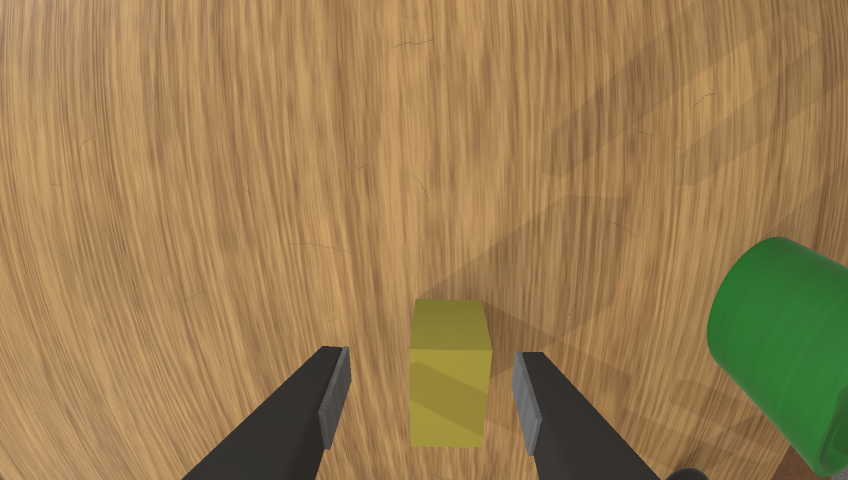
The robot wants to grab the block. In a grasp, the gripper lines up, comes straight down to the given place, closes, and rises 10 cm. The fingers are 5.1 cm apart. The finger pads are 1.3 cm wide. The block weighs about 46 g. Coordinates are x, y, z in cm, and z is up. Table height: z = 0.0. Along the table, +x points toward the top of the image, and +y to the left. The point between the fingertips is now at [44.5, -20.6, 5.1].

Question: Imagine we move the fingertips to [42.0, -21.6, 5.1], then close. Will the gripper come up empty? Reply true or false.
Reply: true

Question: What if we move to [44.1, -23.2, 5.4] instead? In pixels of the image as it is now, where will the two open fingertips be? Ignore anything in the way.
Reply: [432, 382] and [590, 379]

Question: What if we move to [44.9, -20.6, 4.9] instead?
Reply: [350, 350] and [513, 354]
